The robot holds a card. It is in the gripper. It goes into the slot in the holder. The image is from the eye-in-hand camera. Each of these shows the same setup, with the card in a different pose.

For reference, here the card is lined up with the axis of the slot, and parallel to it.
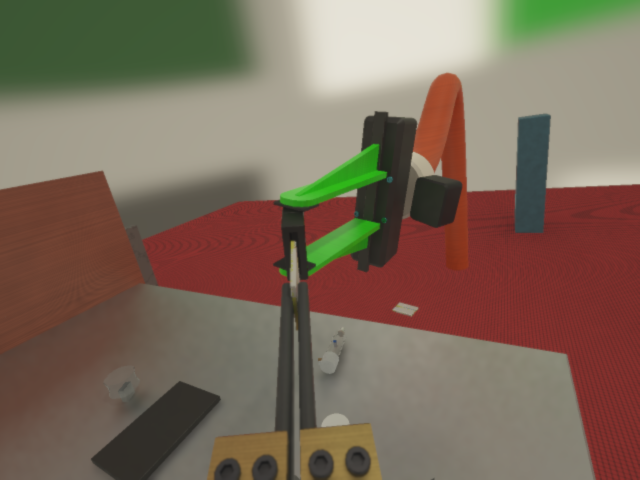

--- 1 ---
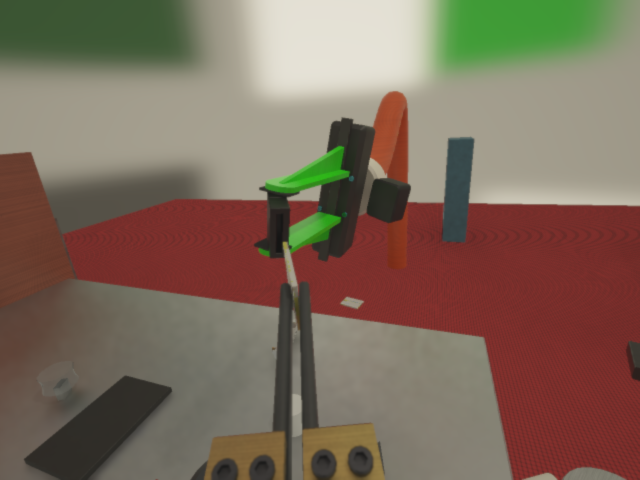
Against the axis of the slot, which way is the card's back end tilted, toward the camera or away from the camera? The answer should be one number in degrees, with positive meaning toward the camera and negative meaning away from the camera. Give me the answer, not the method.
0
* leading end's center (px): x=287, y=262

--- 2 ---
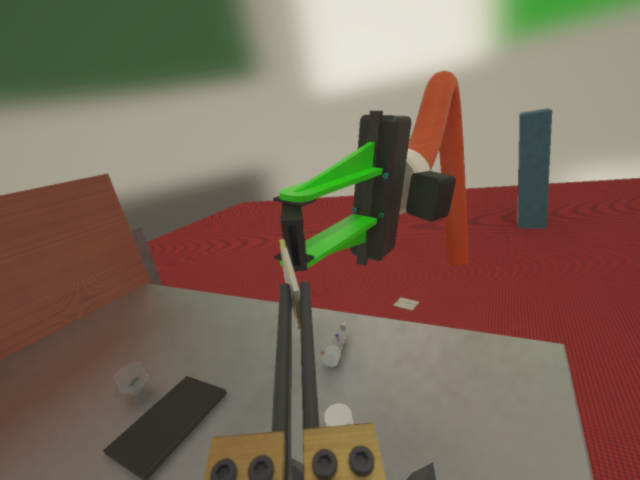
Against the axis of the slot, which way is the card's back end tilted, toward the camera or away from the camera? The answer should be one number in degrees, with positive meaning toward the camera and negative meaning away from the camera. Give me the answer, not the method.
-6
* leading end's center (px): x=284, y=258

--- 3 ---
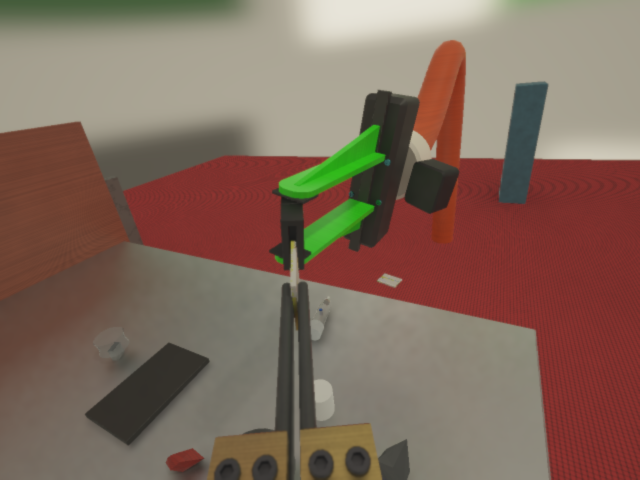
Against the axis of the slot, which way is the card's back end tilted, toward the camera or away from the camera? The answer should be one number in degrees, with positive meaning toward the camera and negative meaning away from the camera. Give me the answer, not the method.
8
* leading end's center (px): x=295, y=262
